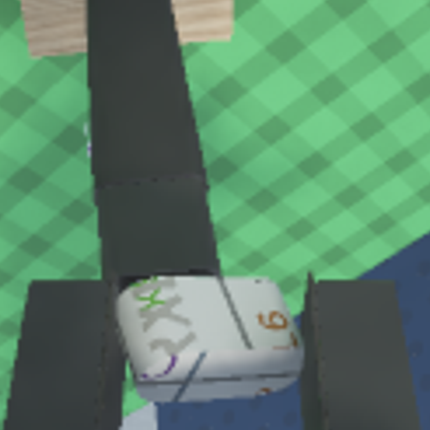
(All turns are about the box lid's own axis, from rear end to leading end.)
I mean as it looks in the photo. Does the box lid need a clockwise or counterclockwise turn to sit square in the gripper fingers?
counterclockwise
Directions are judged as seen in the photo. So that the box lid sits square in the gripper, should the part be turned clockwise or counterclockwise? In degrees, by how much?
counterclockwise, 22.6 deg
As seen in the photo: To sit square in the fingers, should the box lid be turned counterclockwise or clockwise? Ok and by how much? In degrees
counterclockwise, 22.6 deg
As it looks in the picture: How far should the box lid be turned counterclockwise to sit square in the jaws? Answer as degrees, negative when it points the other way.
22.6
